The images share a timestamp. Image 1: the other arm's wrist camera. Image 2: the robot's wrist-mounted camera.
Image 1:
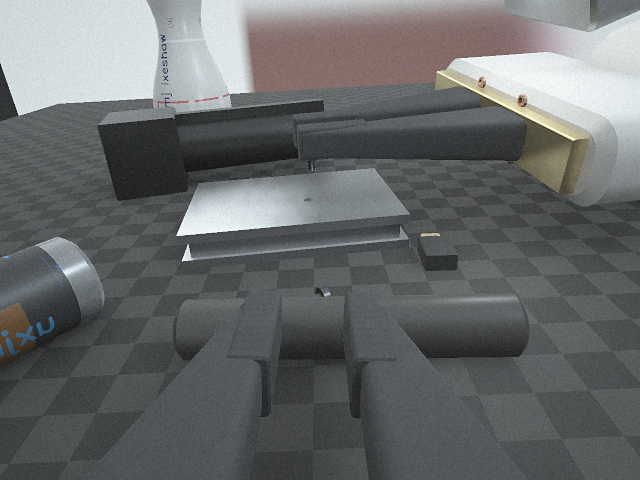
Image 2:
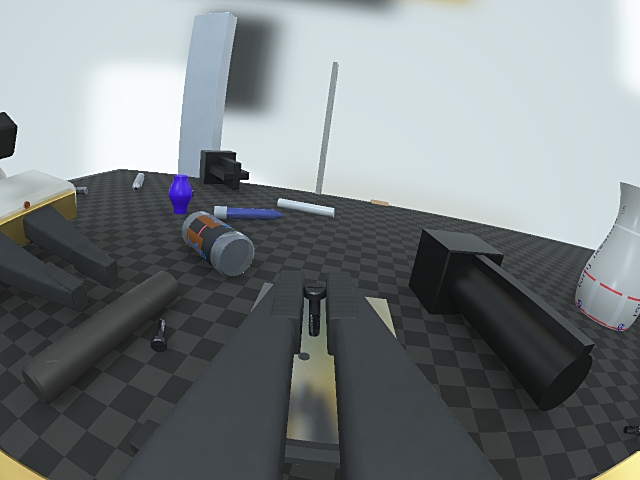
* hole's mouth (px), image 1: (309, 199)
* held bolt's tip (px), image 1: (312, 169)
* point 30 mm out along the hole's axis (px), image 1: (304, 133)
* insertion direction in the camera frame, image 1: [0.05, 0.89, 0.45]
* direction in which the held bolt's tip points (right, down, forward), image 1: [0.04, 0.84, 0.54]
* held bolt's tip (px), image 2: (314, 333)
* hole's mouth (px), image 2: (303, 356)
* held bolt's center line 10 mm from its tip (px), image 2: (314, 310)
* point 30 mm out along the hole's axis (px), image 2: (313, 288)
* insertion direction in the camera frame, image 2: [-0.13, 0.93, 0.33]
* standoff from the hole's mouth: 13.2 mm
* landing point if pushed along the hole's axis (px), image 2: (310, 361)
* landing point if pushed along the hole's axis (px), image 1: (313, 197)

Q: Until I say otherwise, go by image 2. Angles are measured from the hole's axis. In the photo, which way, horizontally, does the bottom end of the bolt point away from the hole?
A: Right

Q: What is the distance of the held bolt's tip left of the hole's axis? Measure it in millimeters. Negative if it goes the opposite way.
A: -2.5

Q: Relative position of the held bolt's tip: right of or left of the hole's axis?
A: right

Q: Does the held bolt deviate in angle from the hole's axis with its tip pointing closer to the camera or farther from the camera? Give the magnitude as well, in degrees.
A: 0 degrees

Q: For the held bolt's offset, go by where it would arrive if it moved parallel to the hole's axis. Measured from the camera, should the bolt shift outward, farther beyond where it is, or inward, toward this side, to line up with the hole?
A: Outward

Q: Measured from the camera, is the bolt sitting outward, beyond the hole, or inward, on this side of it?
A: Inward

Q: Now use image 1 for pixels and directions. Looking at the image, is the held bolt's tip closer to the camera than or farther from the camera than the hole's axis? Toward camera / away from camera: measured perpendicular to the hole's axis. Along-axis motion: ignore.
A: farther

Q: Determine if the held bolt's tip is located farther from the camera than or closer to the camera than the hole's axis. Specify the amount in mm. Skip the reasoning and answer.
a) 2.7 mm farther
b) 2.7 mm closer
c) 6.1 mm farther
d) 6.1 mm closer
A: a
